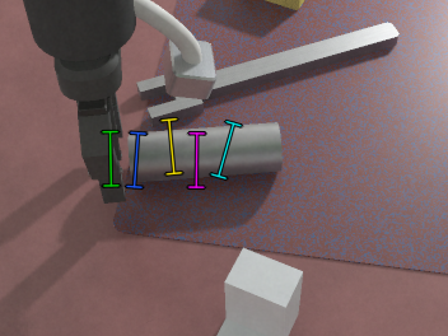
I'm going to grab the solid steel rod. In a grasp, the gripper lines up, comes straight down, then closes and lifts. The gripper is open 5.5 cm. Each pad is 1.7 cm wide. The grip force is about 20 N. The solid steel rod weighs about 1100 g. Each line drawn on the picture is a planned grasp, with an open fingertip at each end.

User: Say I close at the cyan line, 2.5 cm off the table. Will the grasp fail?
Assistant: Yes
